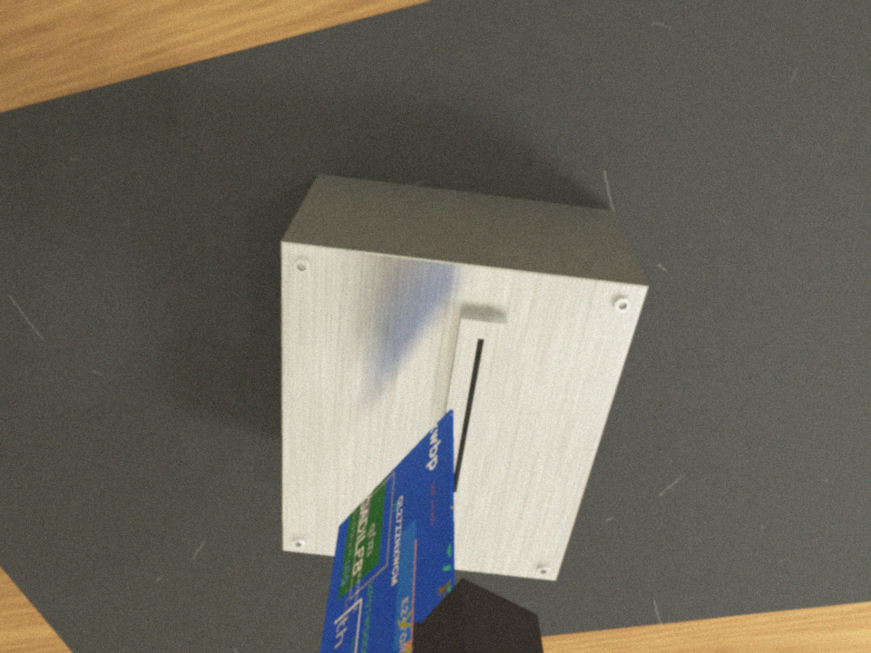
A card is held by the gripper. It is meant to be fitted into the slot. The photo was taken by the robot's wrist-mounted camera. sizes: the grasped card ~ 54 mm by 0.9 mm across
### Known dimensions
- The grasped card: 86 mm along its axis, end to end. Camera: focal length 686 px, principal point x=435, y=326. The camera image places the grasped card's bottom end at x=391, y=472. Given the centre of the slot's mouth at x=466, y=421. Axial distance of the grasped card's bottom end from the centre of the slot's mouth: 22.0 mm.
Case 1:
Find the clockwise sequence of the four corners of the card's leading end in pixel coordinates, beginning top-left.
x=447, y=411, x=450, y=413, x=344, y=524, x=341, y=522
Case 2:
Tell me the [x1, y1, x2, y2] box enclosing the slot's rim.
[451, 340, 483, 490]
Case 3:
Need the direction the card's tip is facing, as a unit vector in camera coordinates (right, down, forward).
[0.02, -0.62, 0.78]
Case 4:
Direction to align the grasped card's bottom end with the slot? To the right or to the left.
Right
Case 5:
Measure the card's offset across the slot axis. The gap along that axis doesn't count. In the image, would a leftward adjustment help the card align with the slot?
No
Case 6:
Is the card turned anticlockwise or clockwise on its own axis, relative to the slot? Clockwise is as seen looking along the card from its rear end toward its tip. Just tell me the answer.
Clockwise
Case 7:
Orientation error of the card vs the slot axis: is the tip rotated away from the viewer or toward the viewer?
Toward
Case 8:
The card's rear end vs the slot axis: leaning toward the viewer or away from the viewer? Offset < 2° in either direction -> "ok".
Away
